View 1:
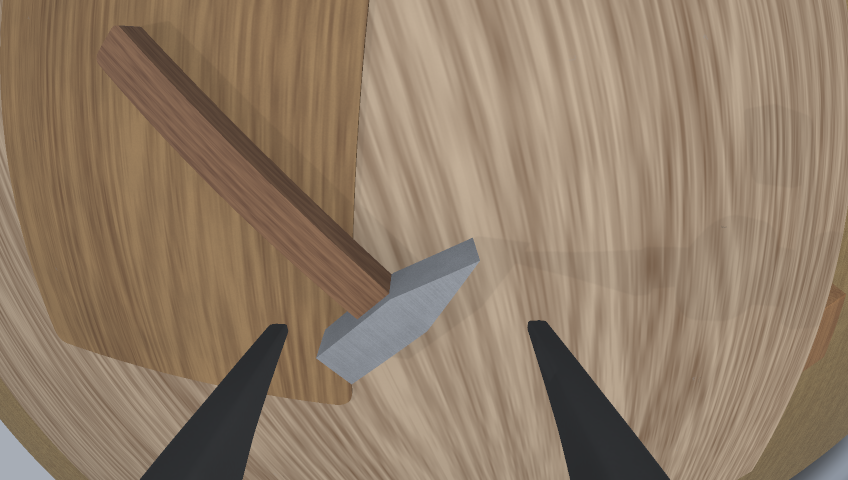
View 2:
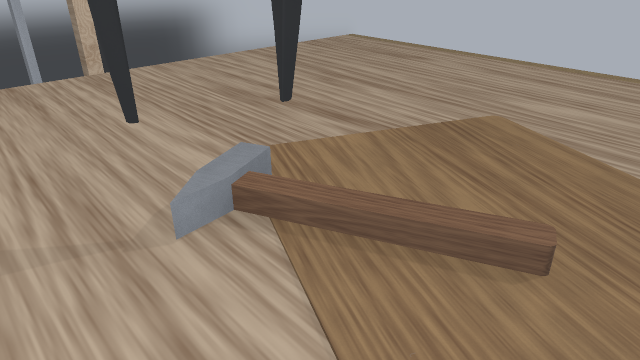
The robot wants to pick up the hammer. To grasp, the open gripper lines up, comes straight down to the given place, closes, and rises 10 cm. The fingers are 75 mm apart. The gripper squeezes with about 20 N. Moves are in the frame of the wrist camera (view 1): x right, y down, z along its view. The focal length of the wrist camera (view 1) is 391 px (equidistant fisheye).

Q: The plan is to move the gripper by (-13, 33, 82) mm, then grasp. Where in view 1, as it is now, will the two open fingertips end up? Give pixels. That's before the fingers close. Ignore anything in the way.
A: (318, 353) and (459, 353)

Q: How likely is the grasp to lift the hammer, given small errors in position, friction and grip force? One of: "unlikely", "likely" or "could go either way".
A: unlikely
